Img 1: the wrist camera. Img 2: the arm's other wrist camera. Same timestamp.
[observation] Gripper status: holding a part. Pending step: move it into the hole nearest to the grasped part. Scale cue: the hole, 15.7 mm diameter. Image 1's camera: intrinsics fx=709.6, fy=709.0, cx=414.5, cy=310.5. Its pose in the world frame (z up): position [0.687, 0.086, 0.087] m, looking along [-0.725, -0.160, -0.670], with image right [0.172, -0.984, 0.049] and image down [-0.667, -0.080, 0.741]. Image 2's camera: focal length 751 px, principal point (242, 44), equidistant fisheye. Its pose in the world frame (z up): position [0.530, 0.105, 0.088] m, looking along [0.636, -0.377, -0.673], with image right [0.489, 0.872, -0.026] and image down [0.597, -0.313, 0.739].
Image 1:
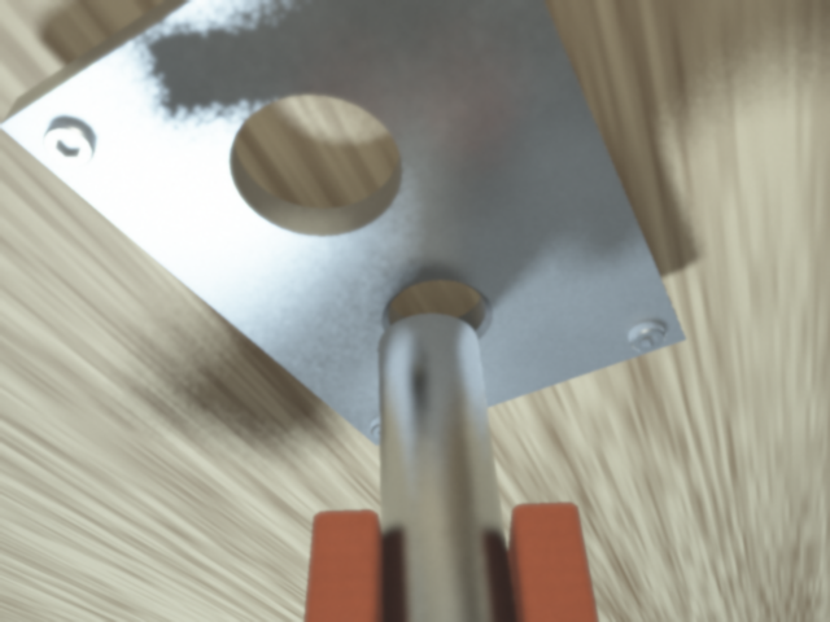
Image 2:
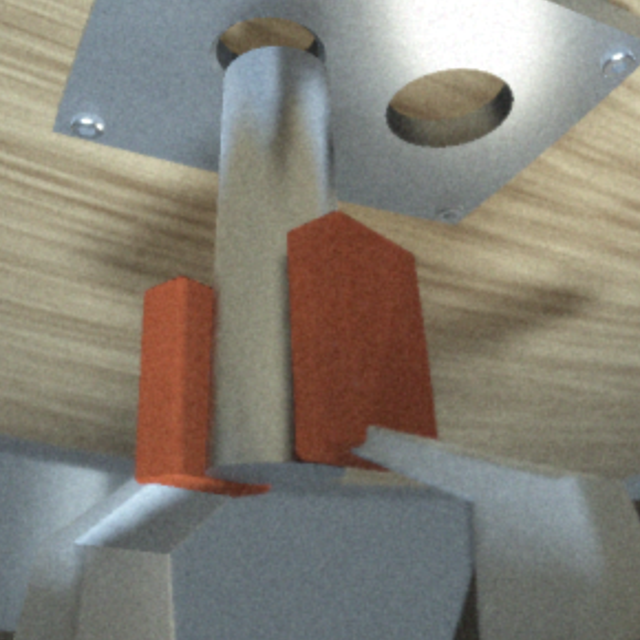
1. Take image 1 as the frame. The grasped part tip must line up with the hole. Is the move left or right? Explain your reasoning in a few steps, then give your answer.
Tip at (427, 347), hole at (437, 319)
Gap along the axis ≈ 5.5 mm
Pushed straight in, it lands at (425, 320)
Its miss has a component of 11.7 px left
Scale that way ≈ 6.33 px/mm
Offset = 11.7 / 6.33 = 1.8 mm
Final answer: Right
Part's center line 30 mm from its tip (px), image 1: (442, 533)
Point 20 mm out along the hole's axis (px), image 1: (447, 426)
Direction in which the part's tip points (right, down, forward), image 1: [-0.05, -0.74, 0.67]
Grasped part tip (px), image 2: (277, 81)
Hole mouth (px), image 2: (267, 58)
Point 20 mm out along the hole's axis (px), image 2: (266, 170)
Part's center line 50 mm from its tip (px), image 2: (276, 431)
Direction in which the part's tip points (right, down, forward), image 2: [0.03, -0.74, 0.67]
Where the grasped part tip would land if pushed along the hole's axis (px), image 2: (276, 53)
